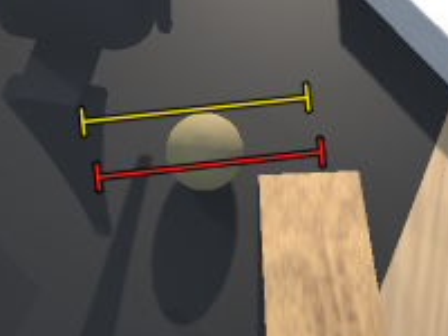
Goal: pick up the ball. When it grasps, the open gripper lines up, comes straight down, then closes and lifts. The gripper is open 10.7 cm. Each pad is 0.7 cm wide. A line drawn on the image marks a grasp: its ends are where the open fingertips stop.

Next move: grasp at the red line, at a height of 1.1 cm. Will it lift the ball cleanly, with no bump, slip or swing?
Yes.
